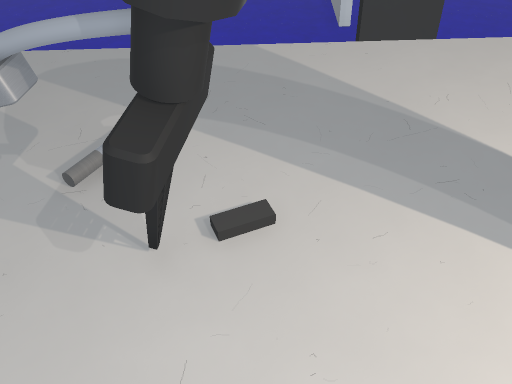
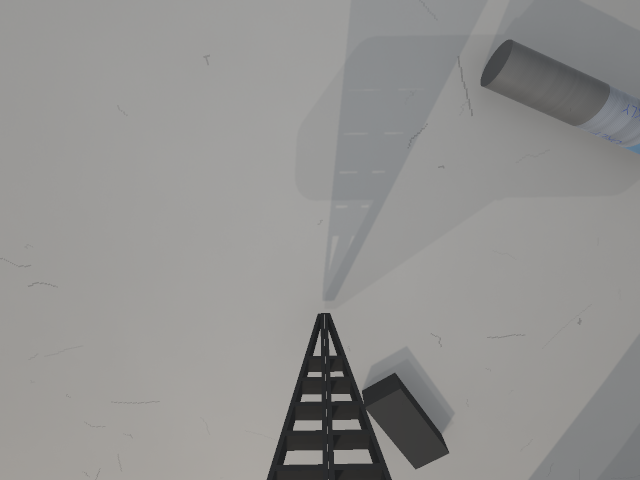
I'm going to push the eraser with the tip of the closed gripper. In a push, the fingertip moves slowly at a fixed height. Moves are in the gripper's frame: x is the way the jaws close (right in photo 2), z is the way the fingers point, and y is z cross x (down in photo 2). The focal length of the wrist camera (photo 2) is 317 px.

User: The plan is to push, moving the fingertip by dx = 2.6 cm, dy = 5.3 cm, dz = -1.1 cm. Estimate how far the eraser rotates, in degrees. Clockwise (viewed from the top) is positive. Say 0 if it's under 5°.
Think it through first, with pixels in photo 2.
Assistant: The push goes from (324, 319) to (375, 408).
In photo 2, it goes mostly down.
The center of mass is at (405, 421).
The push's line passes left of the center of mass.
Pushing down, left of the center of mass, turns it counterclockwise.
Answer: -9

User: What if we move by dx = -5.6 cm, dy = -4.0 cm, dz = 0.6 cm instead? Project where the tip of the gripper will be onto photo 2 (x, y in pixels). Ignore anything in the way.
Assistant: (192, 241)

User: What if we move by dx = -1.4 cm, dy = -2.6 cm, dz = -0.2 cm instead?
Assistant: (290, 276)

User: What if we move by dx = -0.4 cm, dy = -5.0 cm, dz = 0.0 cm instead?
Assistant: (312, 224)
